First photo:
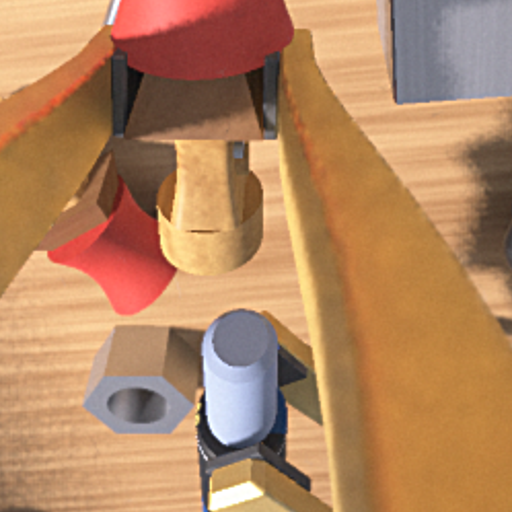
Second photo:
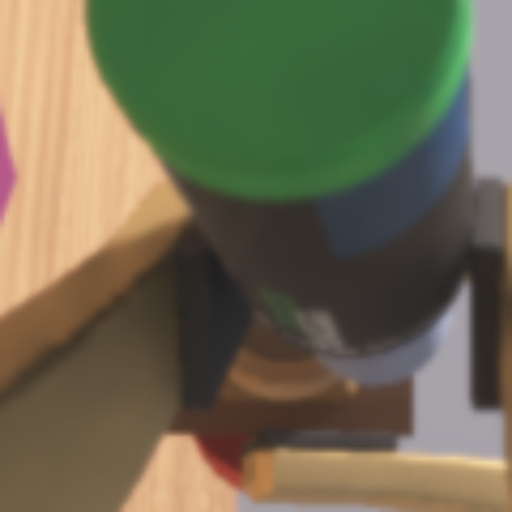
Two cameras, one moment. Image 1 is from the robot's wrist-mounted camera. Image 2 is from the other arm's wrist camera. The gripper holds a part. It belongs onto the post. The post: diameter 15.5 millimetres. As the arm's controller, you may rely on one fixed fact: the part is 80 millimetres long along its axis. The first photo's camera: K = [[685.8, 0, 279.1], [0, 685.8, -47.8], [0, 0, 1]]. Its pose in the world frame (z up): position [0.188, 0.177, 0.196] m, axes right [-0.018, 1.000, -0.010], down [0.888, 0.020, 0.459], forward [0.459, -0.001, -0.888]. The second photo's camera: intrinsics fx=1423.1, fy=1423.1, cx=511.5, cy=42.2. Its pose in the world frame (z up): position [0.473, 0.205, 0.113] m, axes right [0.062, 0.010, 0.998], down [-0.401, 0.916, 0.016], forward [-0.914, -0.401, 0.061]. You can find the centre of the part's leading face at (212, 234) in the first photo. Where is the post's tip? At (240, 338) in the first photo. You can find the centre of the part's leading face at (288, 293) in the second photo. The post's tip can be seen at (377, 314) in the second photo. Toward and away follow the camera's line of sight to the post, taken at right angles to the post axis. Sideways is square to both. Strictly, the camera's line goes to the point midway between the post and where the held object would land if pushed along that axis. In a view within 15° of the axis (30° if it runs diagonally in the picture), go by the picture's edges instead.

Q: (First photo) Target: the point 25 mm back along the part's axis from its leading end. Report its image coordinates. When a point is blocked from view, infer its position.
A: (207, 135)
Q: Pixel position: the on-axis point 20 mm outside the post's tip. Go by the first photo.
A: (239, 277)
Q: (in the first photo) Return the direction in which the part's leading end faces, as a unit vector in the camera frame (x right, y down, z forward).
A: [0.00, 0.92, 0.38]
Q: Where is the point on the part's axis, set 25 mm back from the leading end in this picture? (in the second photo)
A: (287, 335)
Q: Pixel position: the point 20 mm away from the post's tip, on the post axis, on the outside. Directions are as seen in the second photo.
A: (389, 352)
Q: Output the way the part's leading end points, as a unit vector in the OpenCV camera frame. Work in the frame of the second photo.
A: [0.15, -0.39, -0.91]
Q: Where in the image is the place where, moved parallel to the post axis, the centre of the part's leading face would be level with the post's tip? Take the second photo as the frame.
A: (269, 256)
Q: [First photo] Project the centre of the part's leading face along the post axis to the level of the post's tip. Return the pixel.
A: (214, 284)
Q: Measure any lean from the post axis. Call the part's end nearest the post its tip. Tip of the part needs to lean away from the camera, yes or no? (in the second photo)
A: Yes
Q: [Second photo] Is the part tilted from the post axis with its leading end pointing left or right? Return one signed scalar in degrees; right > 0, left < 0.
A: +6
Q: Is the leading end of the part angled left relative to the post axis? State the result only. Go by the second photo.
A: no
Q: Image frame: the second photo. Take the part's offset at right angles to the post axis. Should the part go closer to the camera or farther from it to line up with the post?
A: Closer
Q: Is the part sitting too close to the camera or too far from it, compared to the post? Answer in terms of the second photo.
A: Too far
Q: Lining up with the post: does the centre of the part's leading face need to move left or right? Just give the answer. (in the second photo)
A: right
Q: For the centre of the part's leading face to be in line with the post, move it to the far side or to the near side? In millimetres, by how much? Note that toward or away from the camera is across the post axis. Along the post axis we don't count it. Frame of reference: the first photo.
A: 12.5 mm to the near side
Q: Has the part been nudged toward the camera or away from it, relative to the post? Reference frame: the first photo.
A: Away from it
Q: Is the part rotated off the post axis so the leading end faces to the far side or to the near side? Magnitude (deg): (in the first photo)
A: 8 deg to the near side
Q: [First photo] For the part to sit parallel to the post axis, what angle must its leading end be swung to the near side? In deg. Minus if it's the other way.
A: -8
